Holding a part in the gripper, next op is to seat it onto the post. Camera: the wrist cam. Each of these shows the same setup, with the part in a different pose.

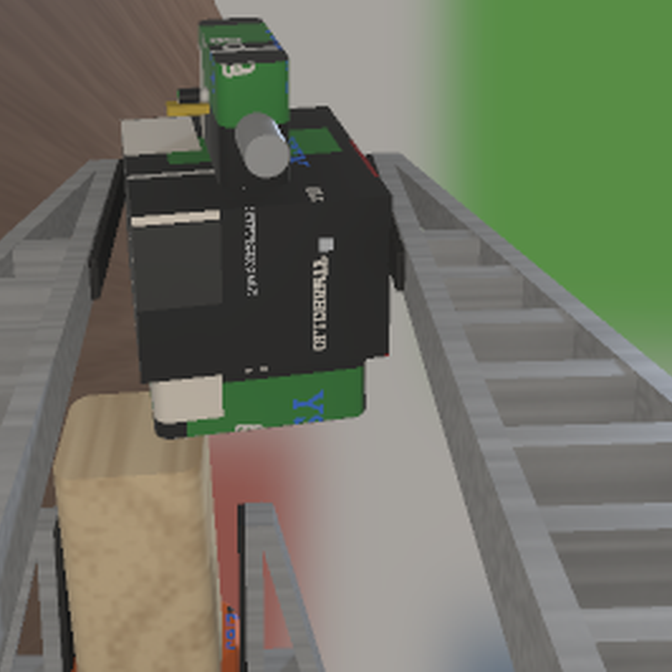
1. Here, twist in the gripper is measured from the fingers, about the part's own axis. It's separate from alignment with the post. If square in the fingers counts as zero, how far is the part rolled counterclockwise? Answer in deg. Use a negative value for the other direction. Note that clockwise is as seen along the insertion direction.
8.4

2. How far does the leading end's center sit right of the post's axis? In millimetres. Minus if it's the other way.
18

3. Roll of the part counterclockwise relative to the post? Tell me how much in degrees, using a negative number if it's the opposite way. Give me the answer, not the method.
8.4

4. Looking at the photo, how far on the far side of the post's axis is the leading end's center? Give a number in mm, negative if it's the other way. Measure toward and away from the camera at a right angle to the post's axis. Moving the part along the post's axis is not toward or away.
2

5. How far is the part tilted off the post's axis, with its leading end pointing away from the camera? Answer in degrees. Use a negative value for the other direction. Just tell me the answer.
2.8

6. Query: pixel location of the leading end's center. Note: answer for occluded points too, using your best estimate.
x=247, y=369

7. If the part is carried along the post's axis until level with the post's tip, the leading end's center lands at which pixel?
x=250, y=411

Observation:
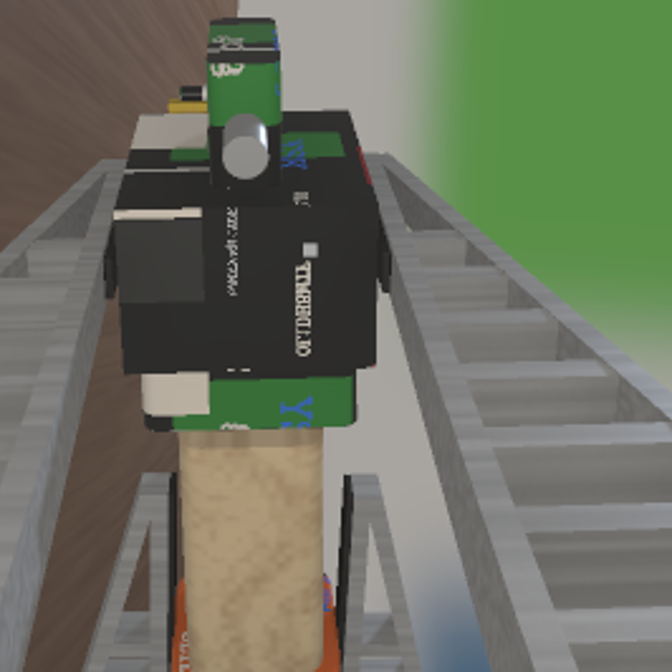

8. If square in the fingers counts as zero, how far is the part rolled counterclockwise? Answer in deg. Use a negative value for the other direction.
0.0

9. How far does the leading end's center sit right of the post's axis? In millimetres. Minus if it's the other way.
0

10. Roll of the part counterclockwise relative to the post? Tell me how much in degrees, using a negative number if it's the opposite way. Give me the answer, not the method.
0.0

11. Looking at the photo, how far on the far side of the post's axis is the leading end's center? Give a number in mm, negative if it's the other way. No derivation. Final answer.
0

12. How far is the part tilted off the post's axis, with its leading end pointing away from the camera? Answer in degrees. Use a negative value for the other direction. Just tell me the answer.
0.0

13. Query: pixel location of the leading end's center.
x=249, y=369

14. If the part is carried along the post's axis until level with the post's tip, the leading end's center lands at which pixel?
x=250, y=402

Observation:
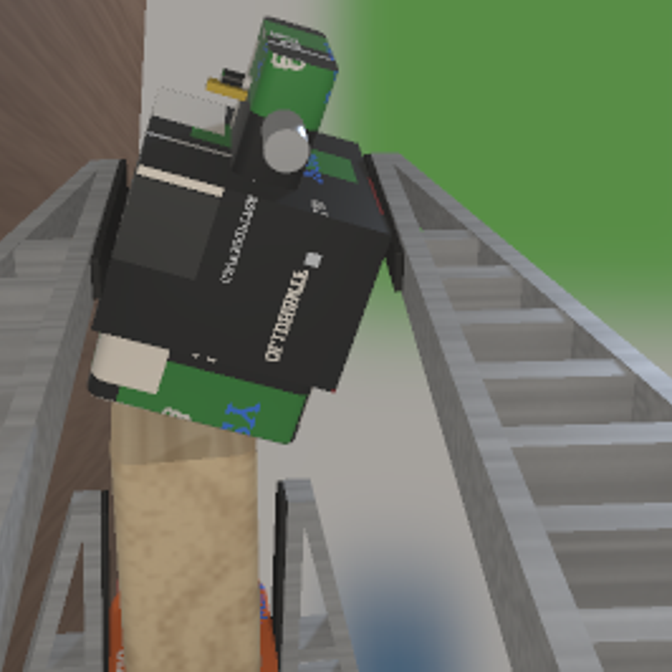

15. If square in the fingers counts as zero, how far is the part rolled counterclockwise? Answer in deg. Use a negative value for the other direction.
0.4

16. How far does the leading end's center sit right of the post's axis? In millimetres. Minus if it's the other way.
2

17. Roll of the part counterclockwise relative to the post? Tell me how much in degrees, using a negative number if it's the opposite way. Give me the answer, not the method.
-5.5

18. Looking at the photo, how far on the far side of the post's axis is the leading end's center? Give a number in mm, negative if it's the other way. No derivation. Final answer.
0

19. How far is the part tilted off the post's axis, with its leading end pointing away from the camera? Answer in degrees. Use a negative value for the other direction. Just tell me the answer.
-1.1

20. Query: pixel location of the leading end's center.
x=194, y=364

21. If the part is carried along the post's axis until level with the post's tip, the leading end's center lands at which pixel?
x=196, y=413

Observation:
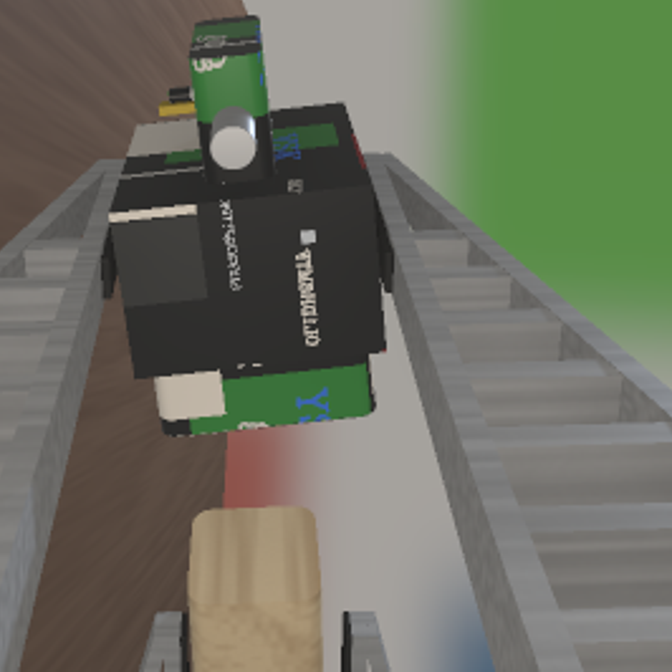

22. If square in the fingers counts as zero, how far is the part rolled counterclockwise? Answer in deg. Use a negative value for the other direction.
-0.1

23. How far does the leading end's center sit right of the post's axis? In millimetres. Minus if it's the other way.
3

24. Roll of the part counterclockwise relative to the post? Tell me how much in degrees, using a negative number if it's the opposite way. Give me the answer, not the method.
0.6

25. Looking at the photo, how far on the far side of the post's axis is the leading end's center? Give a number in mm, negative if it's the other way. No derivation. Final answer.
-5

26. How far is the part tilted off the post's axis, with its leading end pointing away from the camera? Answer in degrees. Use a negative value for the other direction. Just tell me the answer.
-1.6

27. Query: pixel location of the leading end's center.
x=266, y=369

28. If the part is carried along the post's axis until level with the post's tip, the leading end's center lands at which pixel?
x=275, y=575

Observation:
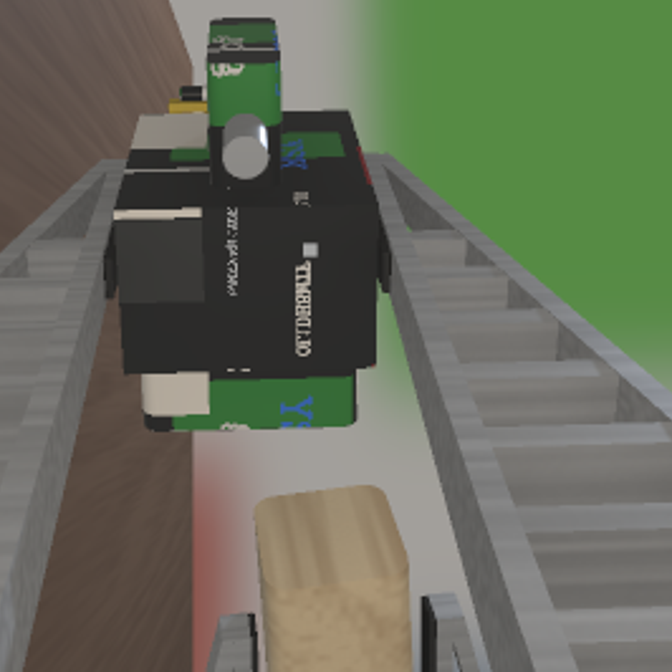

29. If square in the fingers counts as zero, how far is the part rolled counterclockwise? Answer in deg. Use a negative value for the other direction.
0.0

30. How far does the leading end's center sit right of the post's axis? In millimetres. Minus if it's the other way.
-10

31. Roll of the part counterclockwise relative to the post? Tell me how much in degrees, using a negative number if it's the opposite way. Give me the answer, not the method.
-4.8

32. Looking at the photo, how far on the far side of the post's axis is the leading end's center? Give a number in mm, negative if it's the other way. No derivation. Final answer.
5

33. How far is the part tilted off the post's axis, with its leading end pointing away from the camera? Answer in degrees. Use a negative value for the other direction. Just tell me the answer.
4.1

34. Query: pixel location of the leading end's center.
x=249, y=369

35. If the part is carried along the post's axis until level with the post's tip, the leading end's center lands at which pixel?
x=261, y=516

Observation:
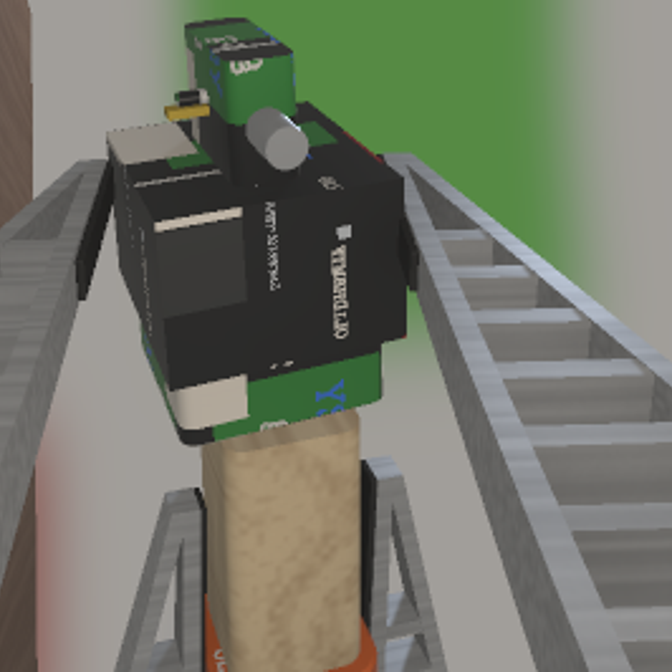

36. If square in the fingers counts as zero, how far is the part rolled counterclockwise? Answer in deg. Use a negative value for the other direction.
16.5

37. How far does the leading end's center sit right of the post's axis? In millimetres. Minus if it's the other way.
-3

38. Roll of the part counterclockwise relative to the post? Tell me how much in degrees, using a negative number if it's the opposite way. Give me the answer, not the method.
1.8

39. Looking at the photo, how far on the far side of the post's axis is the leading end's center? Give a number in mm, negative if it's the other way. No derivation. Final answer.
-1

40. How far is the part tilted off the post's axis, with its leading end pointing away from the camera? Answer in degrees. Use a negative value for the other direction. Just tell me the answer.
1.0

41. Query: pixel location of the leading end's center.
x=256, y=369

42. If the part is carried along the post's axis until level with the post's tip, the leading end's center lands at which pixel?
x=257, y=404

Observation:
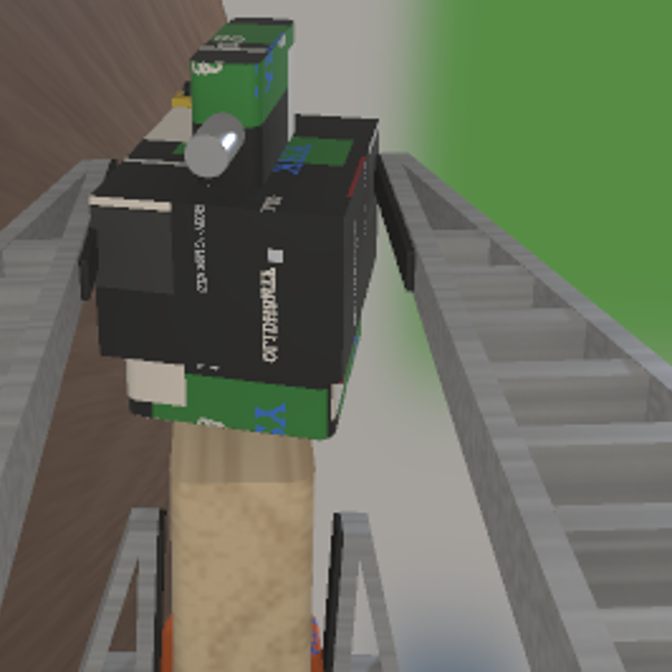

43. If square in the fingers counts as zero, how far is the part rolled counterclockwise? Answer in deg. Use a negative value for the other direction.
-14.4

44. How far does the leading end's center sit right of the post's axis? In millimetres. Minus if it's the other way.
1

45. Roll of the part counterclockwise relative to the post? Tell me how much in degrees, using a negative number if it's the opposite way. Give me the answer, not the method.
-15.1

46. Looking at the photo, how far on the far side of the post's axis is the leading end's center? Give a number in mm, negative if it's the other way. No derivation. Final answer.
1

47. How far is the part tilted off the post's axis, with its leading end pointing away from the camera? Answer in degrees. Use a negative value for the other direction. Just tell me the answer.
2.4

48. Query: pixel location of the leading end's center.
x=251, y=368

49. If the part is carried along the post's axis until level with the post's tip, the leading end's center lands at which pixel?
x=251, y=433

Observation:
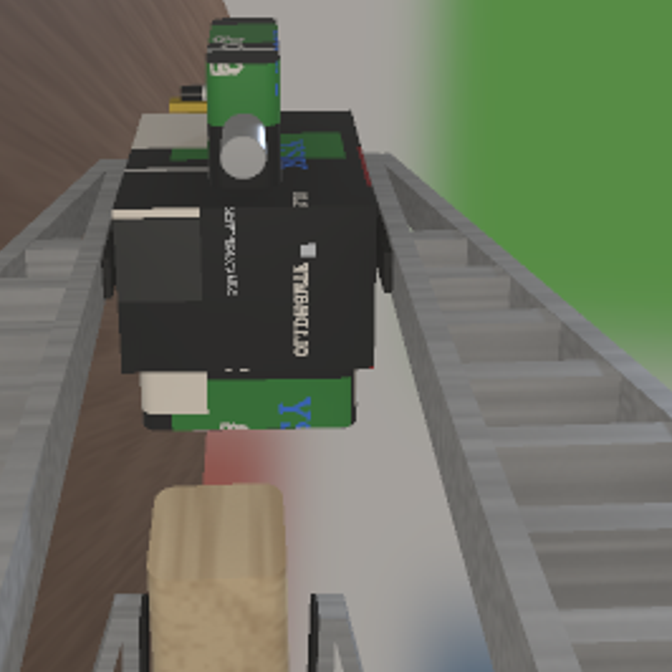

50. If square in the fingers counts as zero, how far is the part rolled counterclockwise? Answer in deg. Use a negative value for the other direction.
-1.0

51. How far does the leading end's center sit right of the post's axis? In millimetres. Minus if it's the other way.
6

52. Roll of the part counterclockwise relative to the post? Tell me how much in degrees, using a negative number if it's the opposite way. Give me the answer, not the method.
-1.0

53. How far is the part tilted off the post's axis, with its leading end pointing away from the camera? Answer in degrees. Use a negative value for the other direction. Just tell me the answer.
1.7

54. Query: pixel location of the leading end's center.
x=250, y=369

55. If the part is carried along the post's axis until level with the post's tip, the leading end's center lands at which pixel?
x=254, y=527
